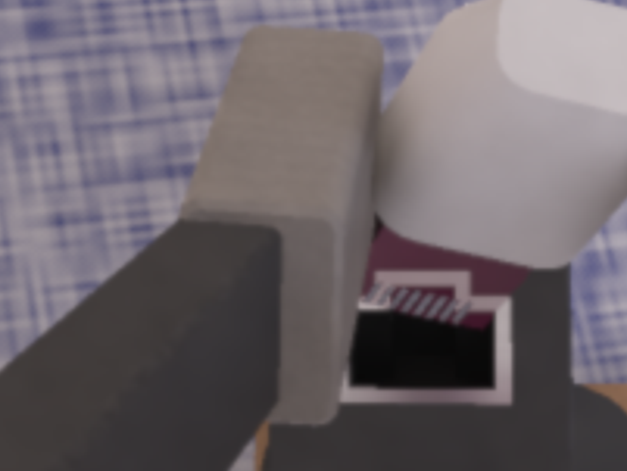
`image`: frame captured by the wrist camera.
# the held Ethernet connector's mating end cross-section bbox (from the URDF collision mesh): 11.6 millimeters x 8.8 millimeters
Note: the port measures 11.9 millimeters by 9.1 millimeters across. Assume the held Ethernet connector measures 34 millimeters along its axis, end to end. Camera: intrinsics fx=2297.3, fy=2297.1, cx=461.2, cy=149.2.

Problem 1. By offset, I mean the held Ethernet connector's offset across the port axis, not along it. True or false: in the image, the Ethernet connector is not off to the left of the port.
False

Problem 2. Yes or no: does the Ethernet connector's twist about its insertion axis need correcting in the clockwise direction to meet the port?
No

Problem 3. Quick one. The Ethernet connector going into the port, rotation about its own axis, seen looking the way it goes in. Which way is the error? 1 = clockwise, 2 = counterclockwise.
1

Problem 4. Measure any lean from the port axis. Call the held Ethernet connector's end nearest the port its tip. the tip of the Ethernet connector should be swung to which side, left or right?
right
